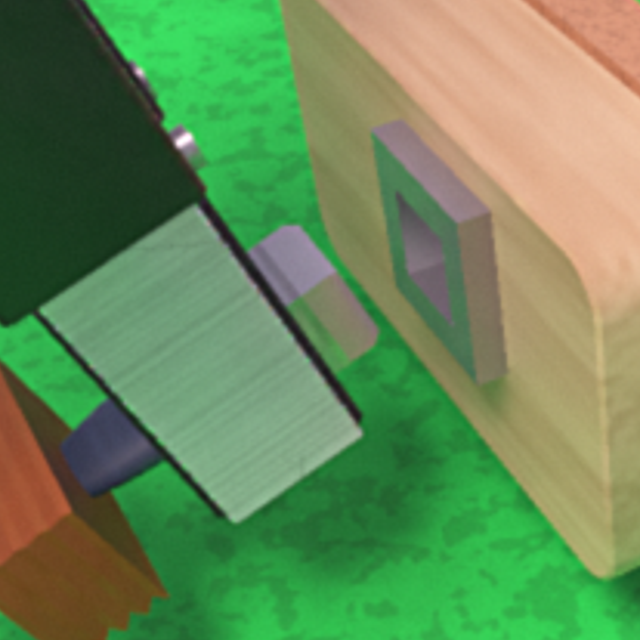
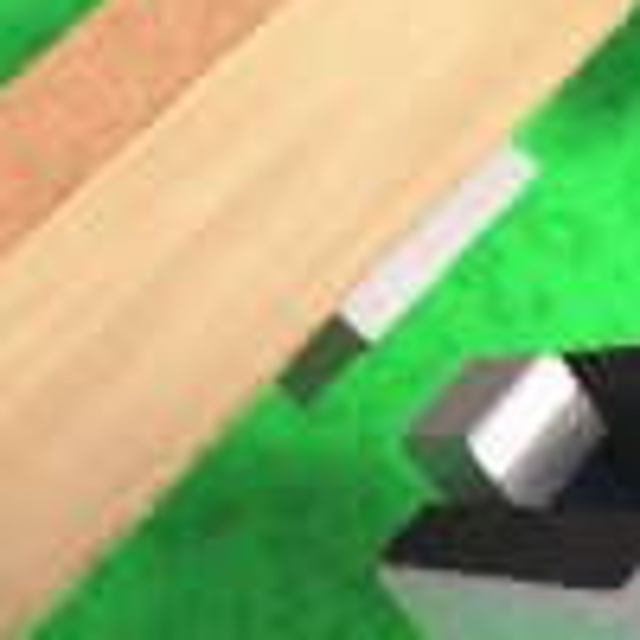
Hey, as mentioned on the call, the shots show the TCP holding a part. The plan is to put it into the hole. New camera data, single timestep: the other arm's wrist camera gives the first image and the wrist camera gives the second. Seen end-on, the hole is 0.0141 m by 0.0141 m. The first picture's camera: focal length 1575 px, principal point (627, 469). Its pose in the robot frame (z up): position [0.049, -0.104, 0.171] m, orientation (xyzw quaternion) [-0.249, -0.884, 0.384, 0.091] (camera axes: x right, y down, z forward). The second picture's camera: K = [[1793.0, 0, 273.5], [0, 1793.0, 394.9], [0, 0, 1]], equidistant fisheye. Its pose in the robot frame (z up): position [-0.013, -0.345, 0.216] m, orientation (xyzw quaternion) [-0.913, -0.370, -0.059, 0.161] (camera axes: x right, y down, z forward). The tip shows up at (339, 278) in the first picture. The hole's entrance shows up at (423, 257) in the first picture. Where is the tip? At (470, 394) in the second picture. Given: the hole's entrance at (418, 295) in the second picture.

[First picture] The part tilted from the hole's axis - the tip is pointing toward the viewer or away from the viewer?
toward
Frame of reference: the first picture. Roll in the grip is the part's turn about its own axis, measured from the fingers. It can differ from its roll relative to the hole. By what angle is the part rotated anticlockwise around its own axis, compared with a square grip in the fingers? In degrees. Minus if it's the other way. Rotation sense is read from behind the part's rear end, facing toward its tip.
0
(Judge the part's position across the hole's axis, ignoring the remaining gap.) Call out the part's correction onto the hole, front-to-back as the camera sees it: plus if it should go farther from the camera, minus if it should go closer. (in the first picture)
-3.4 mm
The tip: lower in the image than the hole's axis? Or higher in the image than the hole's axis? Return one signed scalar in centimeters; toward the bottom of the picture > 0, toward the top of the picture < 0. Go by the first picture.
-0.12
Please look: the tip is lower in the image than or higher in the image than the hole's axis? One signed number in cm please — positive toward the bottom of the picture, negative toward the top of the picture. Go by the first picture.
-0.12
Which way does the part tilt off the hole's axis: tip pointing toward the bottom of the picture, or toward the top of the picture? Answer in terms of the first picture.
up
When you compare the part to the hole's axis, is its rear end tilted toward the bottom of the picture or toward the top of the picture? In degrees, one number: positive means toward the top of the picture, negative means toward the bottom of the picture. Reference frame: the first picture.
-17
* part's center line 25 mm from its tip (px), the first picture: (184, 392)
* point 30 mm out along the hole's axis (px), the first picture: (208, 334)
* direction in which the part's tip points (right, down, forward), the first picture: [0.79, -0.61, 0.10]
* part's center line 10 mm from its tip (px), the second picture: (524, 463)
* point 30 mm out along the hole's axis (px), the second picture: (625, 497)
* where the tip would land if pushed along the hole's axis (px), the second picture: (394, 320)
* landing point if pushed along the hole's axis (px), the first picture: (413, 251)
